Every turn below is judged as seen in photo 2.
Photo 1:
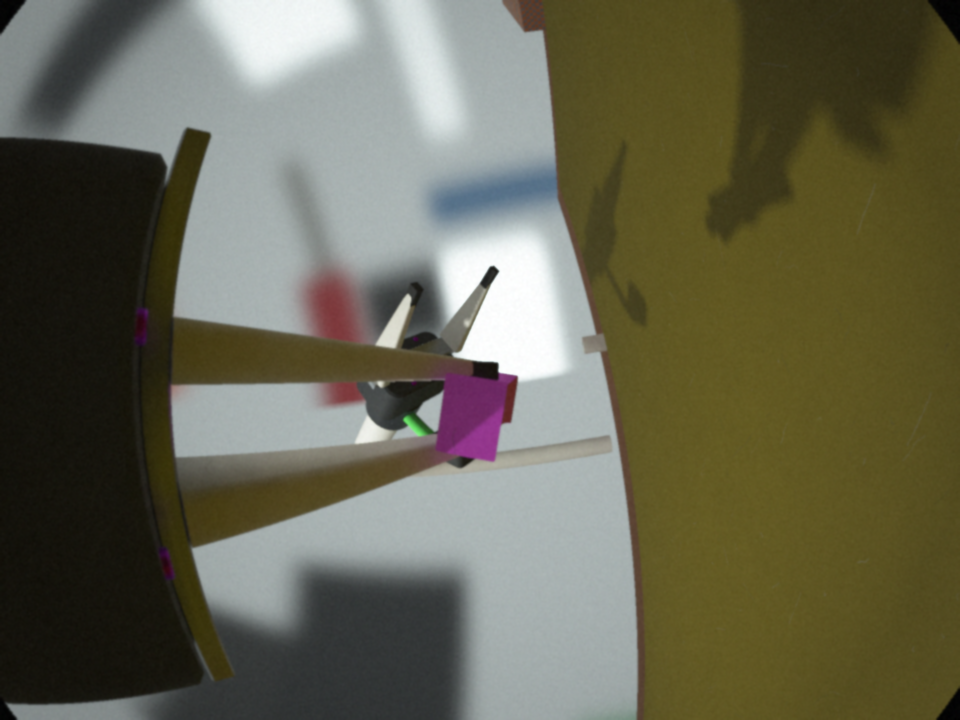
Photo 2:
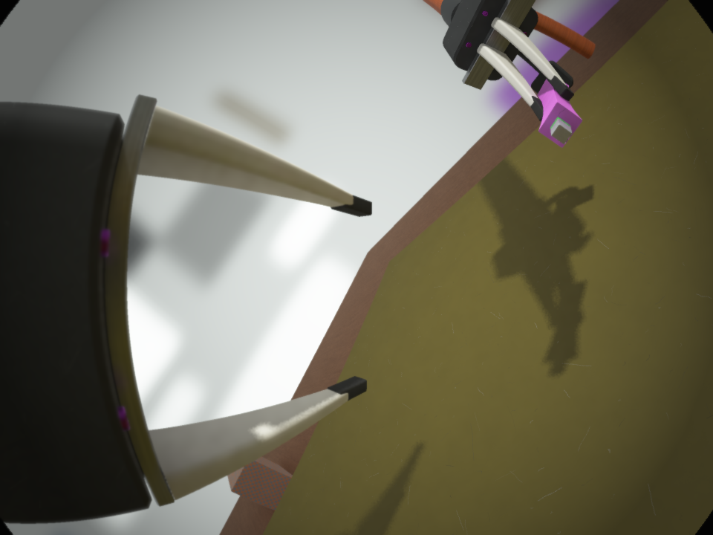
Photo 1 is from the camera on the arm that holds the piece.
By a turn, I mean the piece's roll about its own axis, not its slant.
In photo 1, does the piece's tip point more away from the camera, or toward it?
away

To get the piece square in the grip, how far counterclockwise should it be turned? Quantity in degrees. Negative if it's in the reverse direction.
-7

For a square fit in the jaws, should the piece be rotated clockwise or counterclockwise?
clockwise
